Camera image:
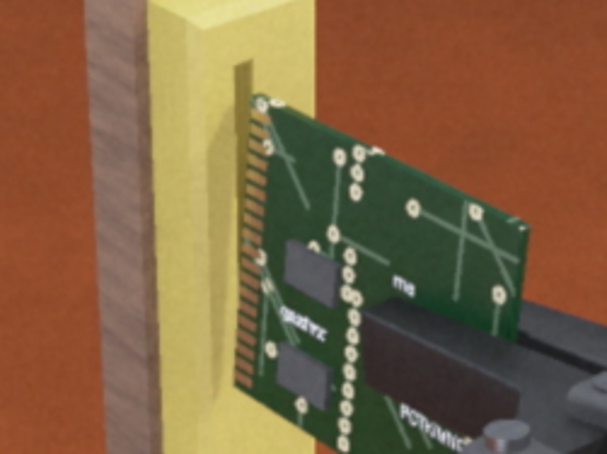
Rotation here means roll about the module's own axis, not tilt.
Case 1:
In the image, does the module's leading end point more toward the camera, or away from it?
Away
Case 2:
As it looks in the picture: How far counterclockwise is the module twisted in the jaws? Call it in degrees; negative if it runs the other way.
-5.3
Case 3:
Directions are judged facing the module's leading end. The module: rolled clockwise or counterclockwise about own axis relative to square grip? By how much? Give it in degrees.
5.3° counterclockwise
